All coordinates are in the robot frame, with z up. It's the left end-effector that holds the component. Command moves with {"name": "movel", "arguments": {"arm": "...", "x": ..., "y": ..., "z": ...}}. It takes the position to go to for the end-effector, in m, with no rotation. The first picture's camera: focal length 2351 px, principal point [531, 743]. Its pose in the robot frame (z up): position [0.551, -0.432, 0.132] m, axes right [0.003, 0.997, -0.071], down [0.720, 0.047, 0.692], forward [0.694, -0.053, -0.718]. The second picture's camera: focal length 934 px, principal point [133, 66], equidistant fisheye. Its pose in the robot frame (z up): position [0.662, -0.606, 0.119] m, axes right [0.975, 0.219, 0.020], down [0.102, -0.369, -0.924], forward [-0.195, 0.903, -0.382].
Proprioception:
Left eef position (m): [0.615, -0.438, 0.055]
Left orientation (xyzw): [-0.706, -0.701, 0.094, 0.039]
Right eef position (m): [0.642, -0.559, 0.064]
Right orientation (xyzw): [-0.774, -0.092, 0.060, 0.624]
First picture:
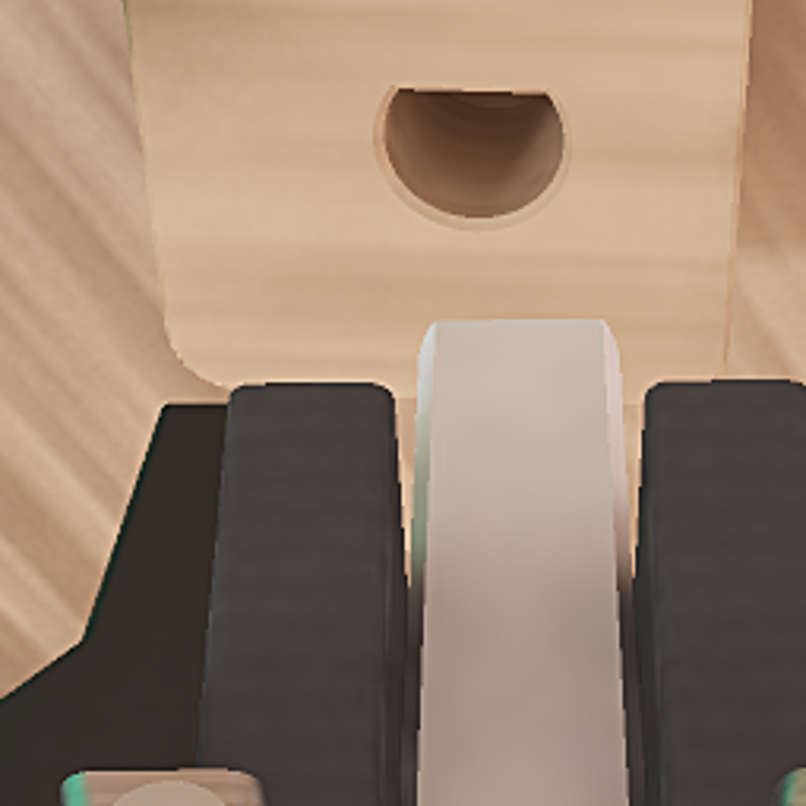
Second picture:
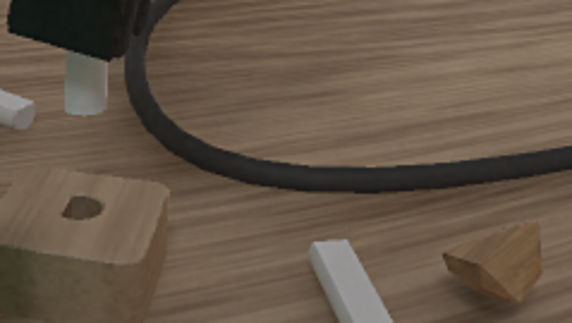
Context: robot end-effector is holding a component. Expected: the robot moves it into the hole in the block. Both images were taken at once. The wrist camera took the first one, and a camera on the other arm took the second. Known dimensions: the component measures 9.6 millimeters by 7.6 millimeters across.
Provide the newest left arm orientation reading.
[-0.706, -0.701, 0.094, 0.039]
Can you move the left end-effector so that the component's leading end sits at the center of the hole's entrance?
{"name": "movel", "arguments": {"arm": "left", "x": 0.615, "y": -0.442, "z": 0.034}}
